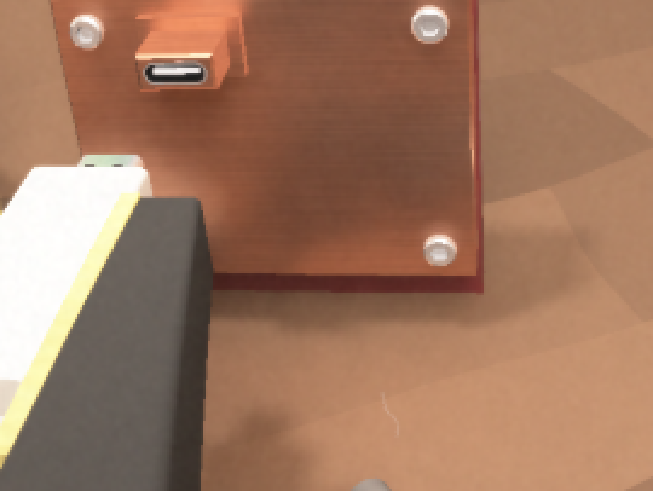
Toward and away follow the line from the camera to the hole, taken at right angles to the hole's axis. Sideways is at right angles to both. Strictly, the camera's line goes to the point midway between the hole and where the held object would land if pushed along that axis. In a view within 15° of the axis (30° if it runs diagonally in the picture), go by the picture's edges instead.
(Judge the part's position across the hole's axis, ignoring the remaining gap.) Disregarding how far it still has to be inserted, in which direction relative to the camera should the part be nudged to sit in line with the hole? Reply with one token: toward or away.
toward
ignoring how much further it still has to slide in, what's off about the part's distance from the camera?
it's too far
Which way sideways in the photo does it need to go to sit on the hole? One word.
right
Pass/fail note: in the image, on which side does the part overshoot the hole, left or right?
Left
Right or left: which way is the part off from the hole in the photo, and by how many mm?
Left, 1.0 mm
